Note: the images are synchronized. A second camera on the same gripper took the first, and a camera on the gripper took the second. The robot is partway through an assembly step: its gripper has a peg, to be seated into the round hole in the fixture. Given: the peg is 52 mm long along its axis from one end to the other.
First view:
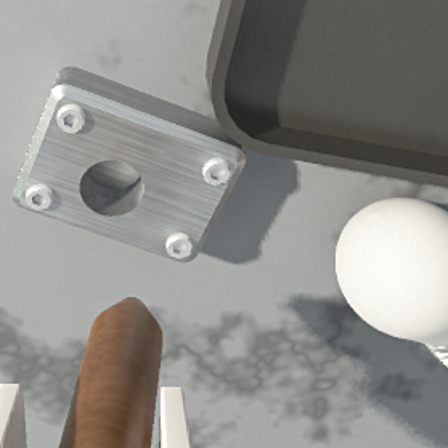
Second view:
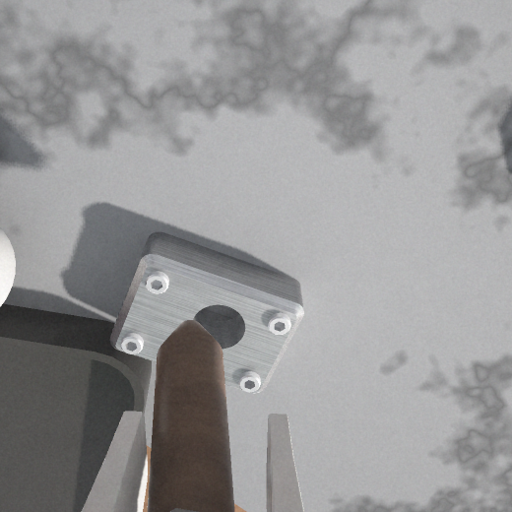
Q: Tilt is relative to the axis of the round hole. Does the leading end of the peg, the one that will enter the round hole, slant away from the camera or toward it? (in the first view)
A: away

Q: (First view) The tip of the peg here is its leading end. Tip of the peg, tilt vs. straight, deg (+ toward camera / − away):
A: -3°

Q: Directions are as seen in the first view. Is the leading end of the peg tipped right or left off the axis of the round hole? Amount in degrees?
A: 6° right

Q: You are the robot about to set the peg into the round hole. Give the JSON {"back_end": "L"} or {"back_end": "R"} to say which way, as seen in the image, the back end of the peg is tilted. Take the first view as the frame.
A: {"back_end": "L"}

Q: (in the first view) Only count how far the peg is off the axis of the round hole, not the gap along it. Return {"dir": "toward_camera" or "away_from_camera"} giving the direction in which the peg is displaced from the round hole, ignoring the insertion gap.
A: {"dir": "away_from_camera"}

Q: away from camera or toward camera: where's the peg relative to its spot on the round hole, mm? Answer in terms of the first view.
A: away from camera, 14.2 mm

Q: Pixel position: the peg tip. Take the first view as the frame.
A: (132, 308)

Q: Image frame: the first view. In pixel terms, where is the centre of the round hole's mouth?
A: (111, 188)

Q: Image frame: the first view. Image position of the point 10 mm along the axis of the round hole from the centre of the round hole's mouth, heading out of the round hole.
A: (108, 216)

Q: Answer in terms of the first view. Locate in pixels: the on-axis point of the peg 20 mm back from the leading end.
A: (116, 389)

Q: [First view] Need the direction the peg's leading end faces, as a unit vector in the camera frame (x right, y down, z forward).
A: [0.11, -0.30, 0.95]

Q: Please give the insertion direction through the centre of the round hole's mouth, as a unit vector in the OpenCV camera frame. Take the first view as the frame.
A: [0.01, -0.36, 0.93]

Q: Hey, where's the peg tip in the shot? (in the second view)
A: (189, 329)

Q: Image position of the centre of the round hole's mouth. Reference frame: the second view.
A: (218, 327)

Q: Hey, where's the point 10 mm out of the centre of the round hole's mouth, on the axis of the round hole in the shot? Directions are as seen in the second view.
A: (215, 356)

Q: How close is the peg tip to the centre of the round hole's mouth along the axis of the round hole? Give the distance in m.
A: 0.0186 m

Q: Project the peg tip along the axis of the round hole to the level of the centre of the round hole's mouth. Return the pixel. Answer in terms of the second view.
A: (197, 277)

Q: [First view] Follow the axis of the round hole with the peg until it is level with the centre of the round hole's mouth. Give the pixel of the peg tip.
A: (134, 248)
